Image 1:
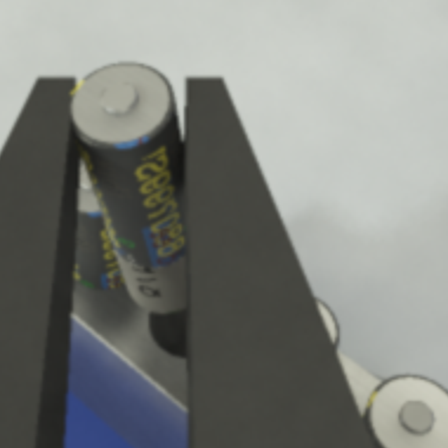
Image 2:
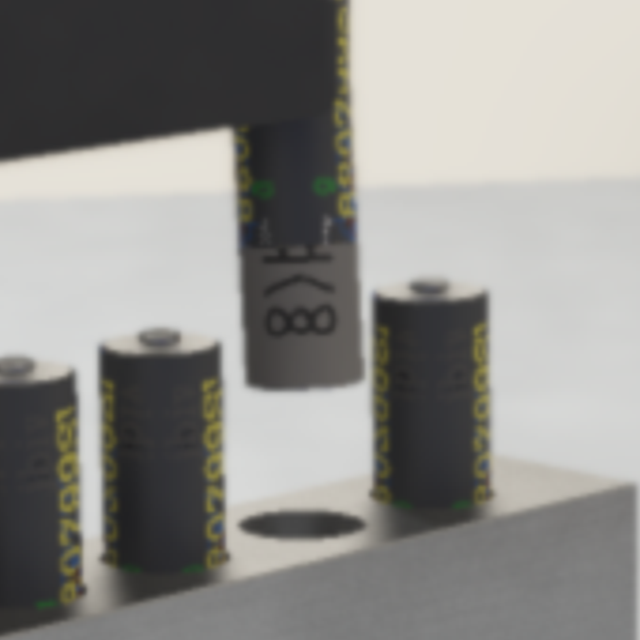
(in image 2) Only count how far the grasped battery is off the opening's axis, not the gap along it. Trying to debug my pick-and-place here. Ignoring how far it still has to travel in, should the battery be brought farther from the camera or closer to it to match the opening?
Closer
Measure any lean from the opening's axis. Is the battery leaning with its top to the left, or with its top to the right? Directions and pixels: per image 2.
Top to the left
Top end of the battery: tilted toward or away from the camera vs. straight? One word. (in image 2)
away
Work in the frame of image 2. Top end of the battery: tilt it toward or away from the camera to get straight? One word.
toward
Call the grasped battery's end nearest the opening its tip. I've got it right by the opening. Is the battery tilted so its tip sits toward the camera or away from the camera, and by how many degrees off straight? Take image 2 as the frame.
Tip toward the camera, 6°
